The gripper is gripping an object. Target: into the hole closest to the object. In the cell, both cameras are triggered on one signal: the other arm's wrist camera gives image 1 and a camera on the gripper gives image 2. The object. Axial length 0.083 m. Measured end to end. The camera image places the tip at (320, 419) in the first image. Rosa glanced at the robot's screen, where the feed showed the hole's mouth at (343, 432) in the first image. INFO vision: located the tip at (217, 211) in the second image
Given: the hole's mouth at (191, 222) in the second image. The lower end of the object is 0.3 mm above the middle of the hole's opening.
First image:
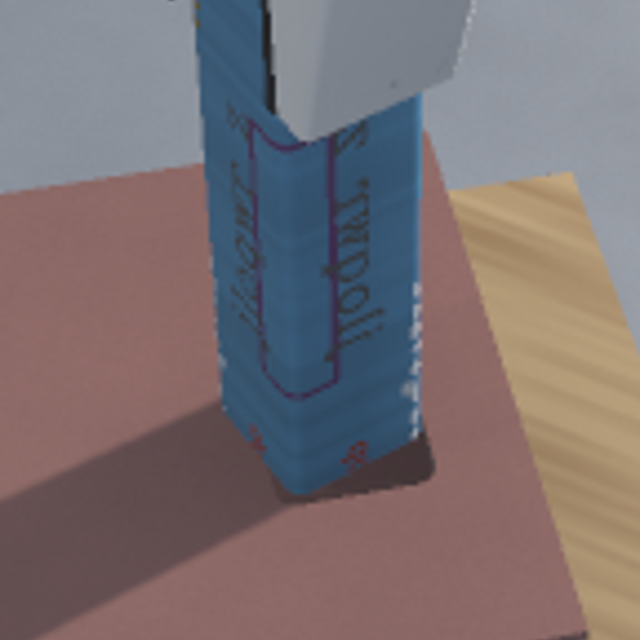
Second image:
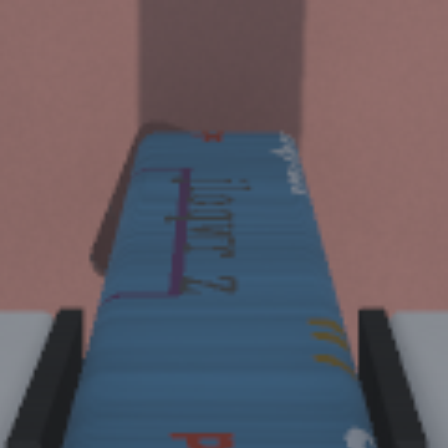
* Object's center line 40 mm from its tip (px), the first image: (312, 161)
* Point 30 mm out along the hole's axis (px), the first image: (339, 246)
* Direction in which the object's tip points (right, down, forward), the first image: [-0.05, 0.70, 0.71]
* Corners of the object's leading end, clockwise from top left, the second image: (142, 136), (293, 135), (293, 286), (142, 287)
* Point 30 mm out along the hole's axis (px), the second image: (181, 318)
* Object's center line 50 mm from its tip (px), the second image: (218, 403)
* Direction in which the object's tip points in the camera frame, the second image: [-0.02, -0.01, 1.00]
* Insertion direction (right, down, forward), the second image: [0.00, 0.00, 1.00]
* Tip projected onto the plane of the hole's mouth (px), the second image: (217, 210)
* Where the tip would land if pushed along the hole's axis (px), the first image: (320, 421)
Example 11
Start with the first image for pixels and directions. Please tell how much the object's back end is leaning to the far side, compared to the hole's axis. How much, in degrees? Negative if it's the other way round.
+1
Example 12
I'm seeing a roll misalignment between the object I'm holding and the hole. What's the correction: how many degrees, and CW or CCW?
21° CW
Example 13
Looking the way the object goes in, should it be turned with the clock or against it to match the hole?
With it
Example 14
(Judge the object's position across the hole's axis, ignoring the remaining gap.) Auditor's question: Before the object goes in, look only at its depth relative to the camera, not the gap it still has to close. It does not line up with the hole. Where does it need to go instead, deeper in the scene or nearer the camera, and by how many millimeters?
Nearer the camera, 1.7 mm
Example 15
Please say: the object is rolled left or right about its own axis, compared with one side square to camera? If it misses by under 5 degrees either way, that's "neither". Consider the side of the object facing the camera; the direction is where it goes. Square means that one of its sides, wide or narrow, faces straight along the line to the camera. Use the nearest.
Right
